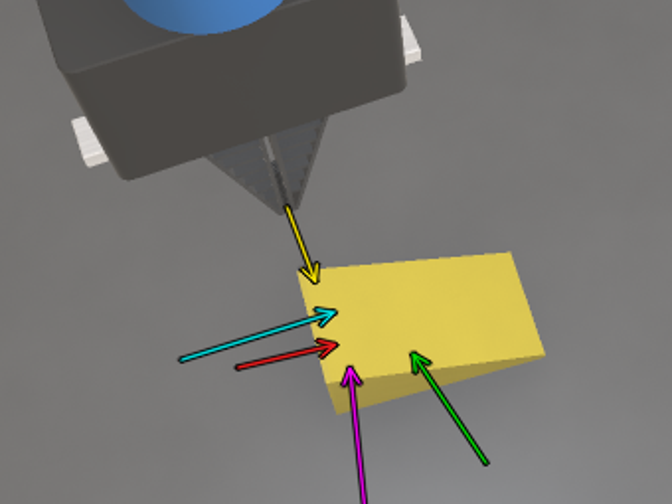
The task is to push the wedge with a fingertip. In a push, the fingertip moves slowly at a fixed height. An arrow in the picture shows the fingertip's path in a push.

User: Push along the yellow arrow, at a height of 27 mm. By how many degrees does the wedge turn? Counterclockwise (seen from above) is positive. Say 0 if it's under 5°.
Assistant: 6
